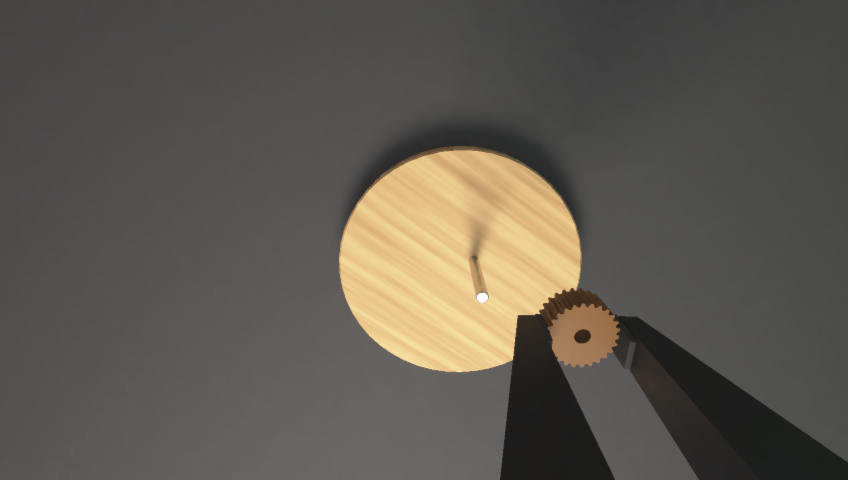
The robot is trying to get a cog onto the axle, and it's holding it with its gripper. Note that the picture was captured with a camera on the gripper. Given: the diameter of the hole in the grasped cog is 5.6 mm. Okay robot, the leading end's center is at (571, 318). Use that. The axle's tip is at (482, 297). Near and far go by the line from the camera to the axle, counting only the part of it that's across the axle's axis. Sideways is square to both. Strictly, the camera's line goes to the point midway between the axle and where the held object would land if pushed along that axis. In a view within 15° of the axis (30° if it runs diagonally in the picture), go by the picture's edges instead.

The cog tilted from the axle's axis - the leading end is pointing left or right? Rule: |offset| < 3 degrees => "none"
none

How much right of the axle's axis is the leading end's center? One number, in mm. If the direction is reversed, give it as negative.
27.2

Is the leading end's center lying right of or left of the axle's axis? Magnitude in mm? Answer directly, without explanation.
right, 27.2 mm

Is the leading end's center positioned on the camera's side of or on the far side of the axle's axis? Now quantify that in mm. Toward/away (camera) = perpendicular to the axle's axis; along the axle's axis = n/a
far side, 14.3 mm

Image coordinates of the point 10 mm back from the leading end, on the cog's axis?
(580, 333)

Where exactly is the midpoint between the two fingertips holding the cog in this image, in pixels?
(573, 327)

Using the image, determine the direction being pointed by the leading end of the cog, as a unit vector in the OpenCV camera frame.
[0.02, -0.33, 0.94]

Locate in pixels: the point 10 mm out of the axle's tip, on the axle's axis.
(485, 310)

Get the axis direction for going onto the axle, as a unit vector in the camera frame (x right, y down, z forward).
[0.02, -0.33, 0.94]

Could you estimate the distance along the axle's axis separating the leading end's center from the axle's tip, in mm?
12.9 mm

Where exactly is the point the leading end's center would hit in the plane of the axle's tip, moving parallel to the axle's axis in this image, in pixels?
(561, 302)

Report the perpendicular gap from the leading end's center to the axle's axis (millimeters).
30.8 mm
